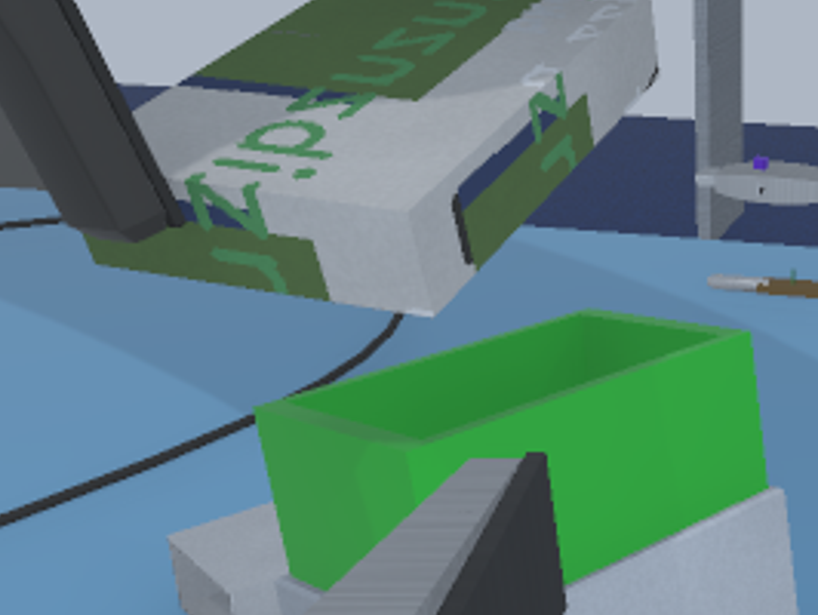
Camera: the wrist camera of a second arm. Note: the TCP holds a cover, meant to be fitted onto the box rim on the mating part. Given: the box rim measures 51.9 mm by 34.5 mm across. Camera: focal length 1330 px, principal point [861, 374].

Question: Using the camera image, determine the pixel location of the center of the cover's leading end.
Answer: [409, 162]
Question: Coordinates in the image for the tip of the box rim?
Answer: [512, 367]
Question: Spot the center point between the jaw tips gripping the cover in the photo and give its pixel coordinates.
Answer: [409, 99]
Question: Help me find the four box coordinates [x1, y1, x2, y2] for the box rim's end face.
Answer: [252, 308, 750, 451]
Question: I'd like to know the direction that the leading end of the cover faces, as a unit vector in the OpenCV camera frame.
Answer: [0.01, 0.80, 0.60]
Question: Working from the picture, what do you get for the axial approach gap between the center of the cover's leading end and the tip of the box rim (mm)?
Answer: 27.7 mm
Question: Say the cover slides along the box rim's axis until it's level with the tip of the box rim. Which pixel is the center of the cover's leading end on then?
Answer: [450, 387]
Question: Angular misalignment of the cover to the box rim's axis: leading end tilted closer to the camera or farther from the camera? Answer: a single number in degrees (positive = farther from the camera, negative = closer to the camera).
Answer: 21
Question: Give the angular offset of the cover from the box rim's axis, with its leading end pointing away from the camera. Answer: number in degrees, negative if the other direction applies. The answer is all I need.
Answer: 21
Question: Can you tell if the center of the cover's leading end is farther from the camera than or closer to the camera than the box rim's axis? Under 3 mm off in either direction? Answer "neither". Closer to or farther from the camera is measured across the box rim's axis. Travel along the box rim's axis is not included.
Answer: Closer
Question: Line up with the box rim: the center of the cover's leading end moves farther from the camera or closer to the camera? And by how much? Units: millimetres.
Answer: Farther, 4.8 mm
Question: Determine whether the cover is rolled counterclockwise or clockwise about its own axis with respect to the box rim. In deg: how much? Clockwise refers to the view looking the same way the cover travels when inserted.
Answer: Counterclockwise, 24°
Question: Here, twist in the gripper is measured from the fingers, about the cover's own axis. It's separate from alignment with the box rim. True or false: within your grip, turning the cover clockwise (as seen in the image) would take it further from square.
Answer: False
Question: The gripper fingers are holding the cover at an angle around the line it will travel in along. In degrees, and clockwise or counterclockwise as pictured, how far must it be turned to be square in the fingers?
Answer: 18 degrees, clockwise
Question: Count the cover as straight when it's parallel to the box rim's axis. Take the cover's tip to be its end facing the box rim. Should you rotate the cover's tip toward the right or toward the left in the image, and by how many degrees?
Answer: Toward the left, 3°
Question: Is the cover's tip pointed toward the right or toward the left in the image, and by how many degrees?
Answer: Toward the right, 3°
